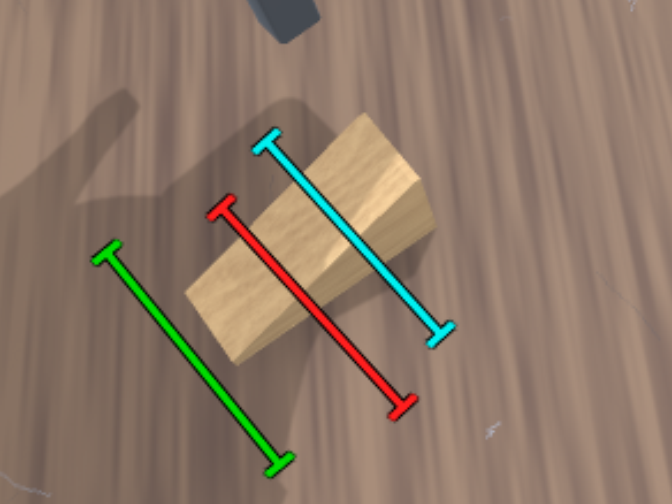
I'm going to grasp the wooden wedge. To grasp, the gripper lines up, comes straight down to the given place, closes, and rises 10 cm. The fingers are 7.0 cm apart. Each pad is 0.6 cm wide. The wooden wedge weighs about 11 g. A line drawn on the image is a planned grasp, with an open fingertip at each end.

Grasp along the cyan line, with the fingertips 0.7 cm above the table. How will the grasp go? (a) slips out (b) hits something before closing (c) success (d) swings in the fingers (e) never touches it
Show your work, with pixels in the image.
Open fingertips: (266, 141) and (440, 334)
Way in: clear.
The fingers overlap it by 1.2 cm from their tips.
Width at the pads: 2.2 cm
Once gripped, the pads press on it head-on.
Weight: about 11 g
Center of mass: (332, 228), 0.3 cm horizontally from the middle of where it's gripped
The pads can hold that.
Answer: c
